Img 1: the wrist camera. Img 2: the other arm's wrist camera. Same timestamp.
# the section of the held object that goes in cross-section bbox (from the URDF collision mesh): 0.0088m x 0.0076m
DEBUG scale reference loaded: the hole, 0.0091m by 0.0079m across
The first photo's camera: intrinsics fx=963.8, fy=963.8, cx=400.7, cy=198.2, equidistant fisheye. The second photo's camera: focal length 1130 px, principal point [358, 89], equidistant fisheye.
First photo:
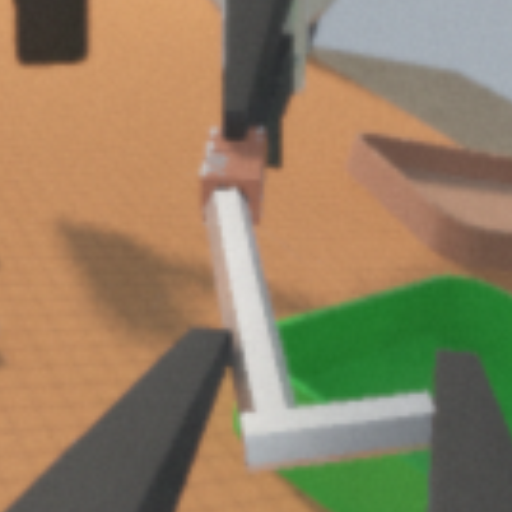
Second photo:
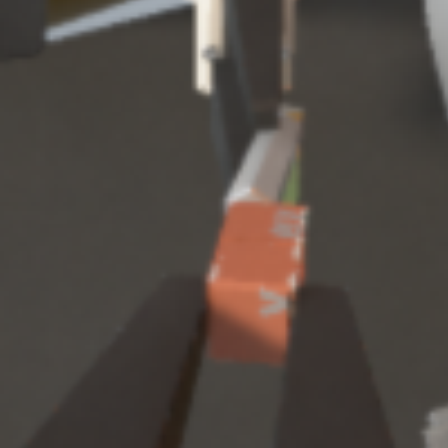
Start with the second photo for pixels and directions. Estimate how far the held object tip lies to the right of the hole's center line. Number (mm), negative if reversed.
-3.5

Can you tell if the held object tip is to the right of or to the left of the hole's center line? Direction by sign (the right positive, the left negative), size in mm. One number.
-3.5

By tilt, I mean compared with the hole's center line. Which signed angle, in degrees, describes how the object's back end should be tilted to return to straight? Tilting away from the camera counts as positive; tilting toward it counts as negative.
-10°

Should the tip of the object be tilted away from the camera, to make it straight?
Yes
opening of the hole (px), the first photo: [230, 201]
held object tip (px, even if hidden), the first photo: [226, 205]
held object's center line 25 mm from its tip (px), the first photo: [239, 277]
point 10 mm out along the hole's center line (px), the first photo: [226, 227]
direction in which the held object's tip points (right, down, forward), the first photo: [-0.25, -0.50, 0.83]
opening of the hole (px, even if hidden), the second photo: [267, 240]
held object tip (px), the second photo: [249, 215]
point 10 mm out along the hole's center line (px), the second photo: [273, 210]
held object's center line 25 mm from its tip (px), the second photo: [264, 176]
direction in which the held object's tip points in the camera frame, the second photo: [-0.01, 0.16, -0.99]
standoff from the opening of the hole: 7.6 mm
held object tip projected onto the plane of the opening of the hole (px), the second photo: [243, 238]
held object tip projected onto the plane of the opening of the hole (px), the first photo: [229, 186]

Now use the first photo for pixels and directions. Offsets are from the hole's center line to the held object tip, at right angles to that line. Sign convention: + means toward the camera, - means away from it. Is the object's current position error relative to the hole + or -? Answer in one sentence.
The error is +.
